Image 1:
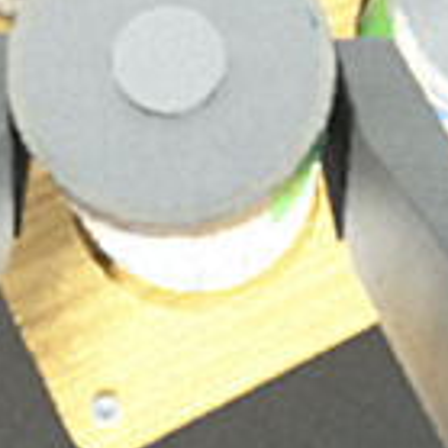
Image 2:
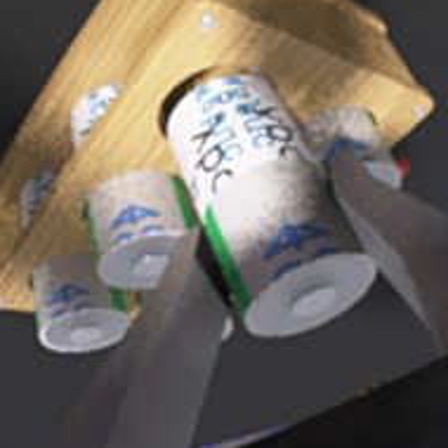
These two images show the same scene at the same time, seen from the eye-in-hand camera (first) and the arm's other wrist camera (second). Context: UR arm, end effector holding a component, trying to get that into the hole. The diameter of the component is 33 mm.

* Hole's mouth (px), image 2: (218, 109)
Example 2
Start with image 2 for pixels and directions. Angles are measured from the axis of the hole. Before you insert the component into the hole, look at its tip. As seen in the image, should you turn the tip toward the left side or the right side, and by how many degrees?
The right side, 4 degrees
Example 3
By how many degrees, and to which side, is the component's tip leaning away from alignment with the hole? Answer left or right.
4 degrees, left
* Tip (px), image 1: (194, 170)
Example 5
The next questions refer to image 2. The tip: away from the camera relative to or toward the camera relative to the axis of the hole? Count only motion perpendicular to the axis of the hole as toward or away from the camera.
Away
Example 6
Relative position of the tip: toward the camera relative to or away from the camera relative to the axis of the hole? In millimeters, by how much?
1 mm away
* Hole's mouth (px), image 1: (194, 185)
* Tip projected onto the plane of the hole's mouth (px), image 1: (193, 174)
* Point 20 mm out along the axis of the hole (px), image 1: (200, 156)
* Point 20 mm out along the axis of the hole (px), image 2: (238, 163)
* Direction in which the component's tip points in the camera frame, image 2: [-0.37, -0.70, 0.61]
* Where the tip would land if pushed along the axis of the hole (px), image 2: (221, 112)
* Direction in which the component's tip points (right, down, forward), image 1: [0.08, 0.23, 0.97]
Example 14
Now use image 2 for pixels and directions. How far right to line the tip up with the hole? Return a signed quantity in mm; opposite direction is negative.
0
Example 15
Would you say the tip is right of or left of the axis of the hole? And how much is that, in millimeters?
0 mm
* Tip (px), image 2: (223, 119)
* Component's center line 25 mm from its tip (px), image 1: (185, 134)
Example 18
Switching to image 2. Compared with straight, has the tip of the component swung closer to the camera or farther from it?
farther
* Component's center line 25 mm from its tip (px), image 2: (255, 184)
